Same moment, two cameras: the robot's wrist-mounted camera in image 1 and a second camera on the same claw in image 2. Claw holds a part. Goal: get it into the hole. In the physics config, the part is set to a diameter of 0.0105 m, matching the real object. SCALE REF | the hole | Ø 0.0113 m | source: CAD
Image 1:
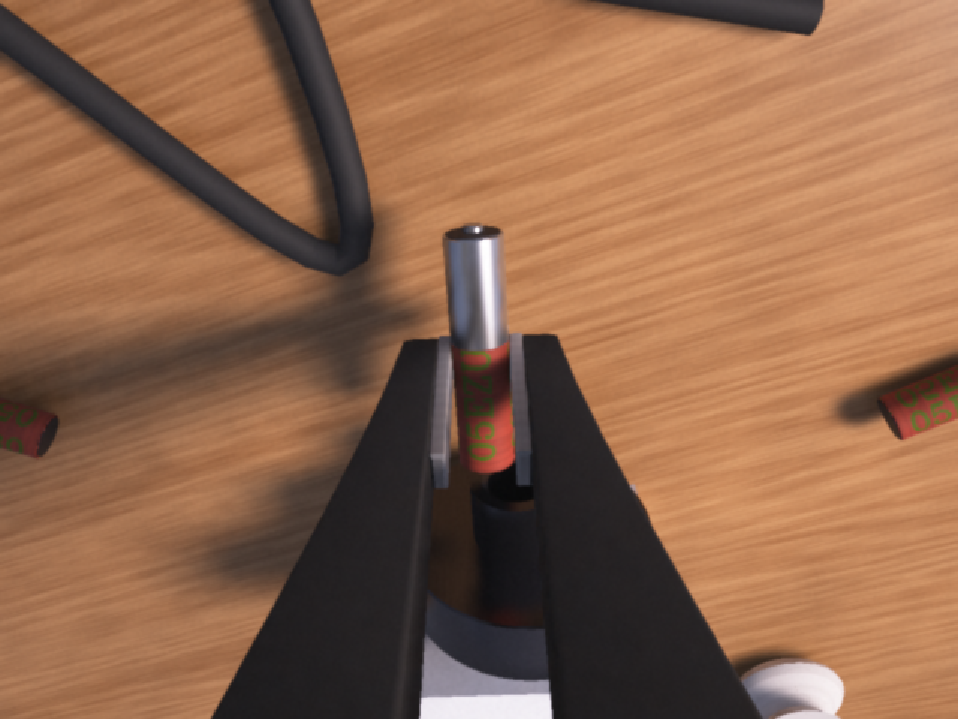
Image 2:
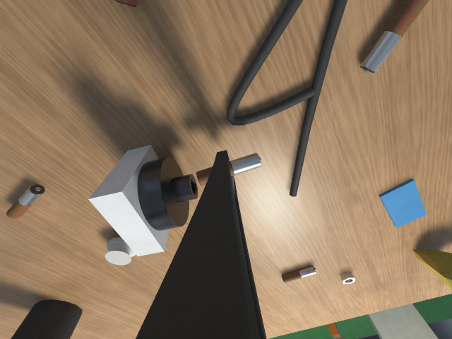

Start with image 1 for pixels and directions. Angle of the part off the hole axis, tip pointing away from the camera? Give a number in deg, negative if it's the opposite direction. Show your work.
Tip at (487, 460)
30 mm back along its center line: (477, 310)
If it were straight, that would be at (479, 321)
The difference has a component of 12.9 px farther from the camera
At about 2.77 px/mm, that's 12.9 / 2.77 = 4.7 mm
Its rear end leans asin(4.7 / 30) = 9° that way, so its tip points closer to the camera
So: -9
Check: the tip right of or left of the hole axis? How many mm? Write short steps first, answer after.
Tip at (487, 460), hole at (516, 478)
Gap along the axis ≈ 5.1 mm
Pushed straight in, it lands at (488, 480)
Its miss has a component of 28.0 px left
Scale that way ≈ 5.16 px/mm
Offset = 28.0 / 5.16 = 5.4 mm
So: 5.4 mm left
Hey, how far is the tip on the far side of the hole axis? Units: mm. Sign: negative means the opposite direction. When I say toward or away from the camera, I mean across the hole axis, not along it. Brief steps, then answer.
Image 1: tip at (487, 460), hole at (516, 478)
Image 2: tip at (198, 179), hole at (193, 186)
Let g be the gap along the axis, d the offset away from image 1's camera, and s the offset to the right in image 1
s ≈ -5.4 mm
In image 1 it looks 3.6 mm out along the axis: 0.76 g + 0.65 d + 0.02 s = 3.6
In image 2 it looks 4.0 mm out along the axis: 0.96 g + 0.22 d + 0.16 s = 4.0
Solving: g = 5.1 mm, d = -0.3 mm
So: -0.3
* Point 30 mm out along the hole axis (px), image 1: (512, 345)
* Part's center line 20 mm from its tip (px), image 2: (225, 170)
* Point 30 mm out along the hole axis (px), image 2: (235, 177)
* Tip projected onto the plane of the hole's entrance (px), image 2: (191, 180)
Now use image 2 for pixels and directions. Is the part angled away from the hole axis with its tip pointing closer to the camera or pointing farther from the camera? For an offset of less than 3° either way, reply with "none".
Closer
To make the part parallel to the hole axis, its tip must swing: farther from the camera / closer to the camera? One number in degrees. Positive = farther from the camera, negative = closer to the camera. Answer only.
7
